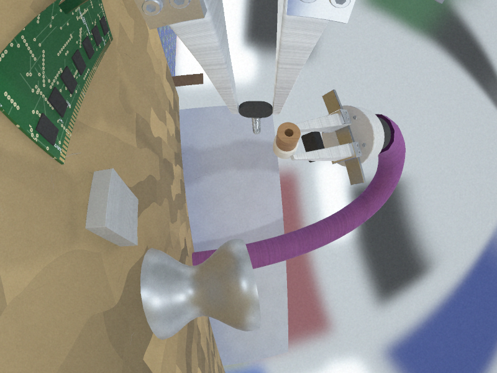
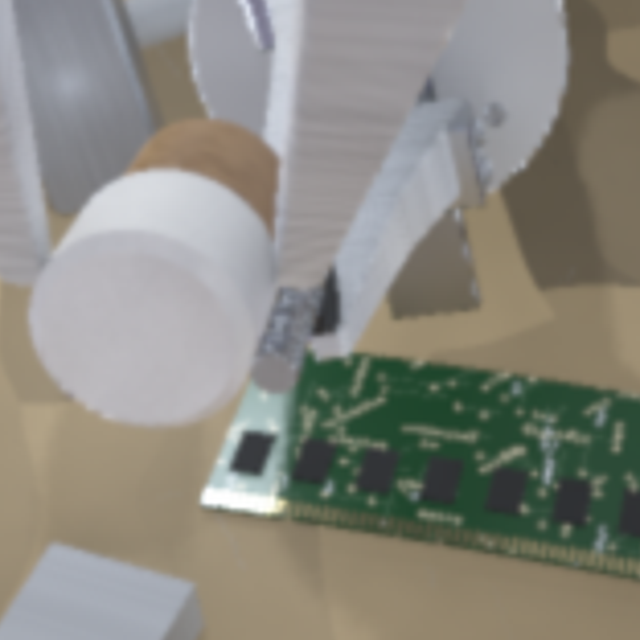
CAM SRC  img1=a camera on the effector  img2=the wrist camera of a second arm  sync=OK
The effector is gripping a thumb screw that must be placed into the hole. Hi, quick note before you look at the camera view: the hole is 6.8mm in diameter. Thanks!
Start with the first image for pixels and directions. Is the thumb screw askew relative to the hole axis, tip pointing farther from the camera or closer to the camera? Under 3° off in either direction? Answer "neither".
neither

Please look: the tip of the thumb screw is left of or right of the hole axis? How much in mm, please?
left, 24.4 mm

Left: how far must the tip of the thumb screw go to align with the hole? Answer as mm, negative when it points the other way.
-24.4

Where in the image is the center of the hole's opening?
(288, 132)

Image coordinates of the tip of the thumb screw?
(256, 131)

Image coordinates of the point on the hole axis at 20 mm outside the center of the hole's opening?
(292, 119)

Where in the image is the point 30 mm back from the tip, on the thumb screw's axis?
(255, 109)

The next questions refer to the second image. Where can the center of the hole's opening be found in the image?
(211, 192)

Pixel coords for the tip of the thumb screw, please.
(273, 374)

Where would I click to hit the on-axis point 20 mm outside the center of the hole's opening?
(243, 130)

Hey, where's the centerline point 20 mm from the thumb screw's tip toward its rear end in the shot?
(298, 298)

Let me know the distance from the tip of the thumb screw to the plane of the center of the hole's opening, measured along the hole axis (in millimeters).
0.1 mm

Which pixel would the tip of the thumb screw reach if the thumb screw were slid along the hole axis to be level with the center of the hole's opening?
(273, 375)

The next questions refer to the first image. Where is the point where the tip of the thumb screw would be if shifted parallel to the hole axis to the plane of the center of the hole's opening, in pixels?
(256, 131)

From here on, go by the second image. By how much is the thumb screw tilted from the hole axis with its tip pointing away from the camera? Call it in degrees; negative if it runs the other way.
0.0

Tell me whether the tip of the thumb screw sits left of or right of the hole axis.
right

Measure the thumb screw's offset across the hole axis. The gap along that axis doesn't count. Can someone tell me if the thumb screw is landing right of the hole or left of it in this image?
It's landing right of it.
